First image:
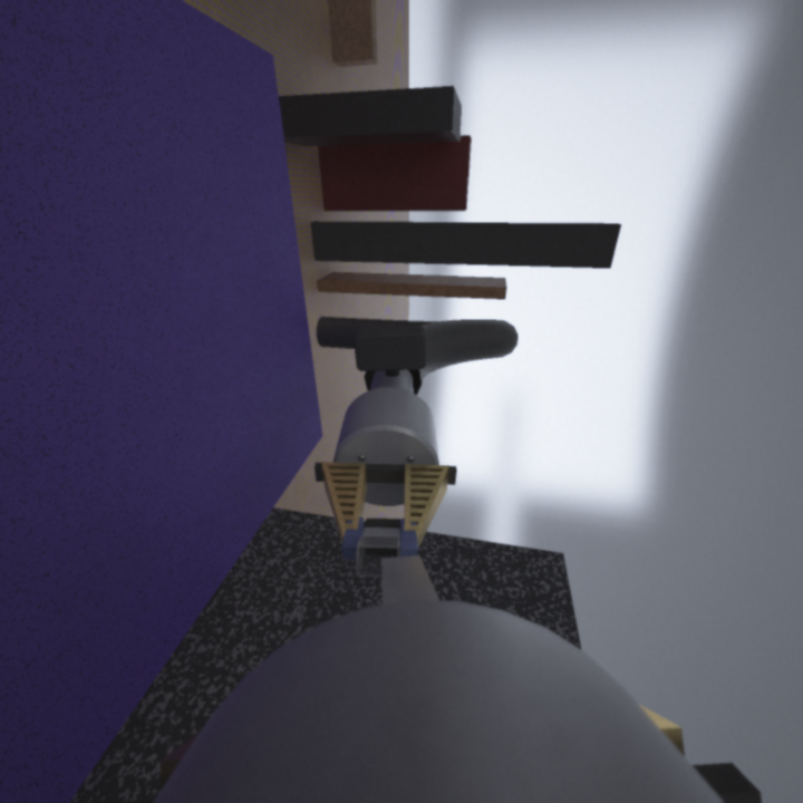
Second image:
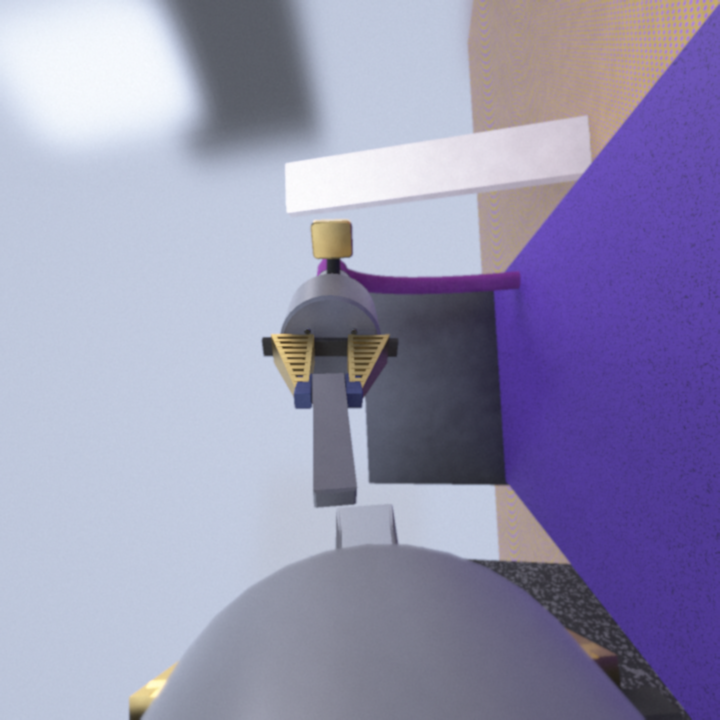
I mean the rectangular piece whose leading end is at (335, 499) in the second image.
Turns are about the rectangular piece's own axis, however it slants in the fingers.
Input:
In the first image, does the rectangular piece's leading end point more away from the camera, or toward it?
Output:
Away
